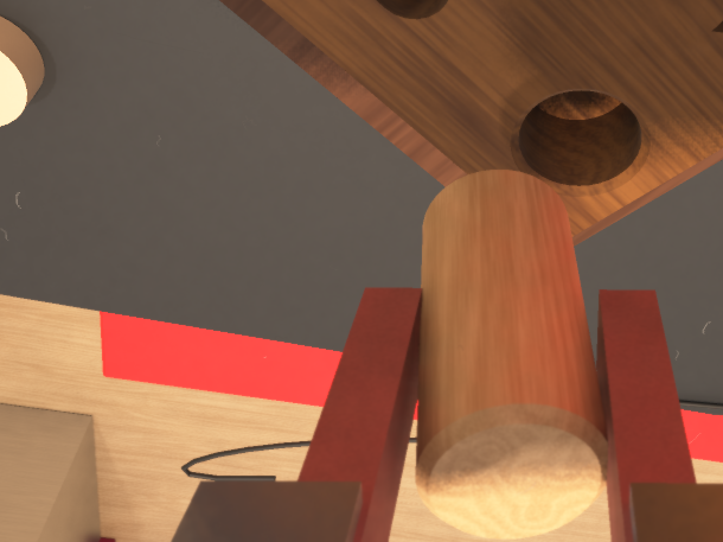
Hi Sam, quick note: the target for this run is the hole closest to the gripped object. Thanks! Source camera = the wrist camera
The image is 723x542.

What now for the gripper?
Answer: Tilt the gripped object's rear end 5° to the left and 6° further from the camera, pivoting on its leading end. Shift the gripped object 19 mm to the right and 9 mm further from the camera. Then slide it straight in.
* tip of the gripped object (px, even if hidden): (495, 223)
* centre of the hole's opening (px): (580, 145)
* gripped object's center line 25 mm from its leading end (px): (502, 305)
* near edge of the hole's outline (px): (582, 95)
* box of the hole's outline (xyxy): [518, 95, 642, 191]
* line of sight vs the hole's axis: 40°
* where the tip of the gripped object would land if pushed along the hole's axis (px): (502, 114)
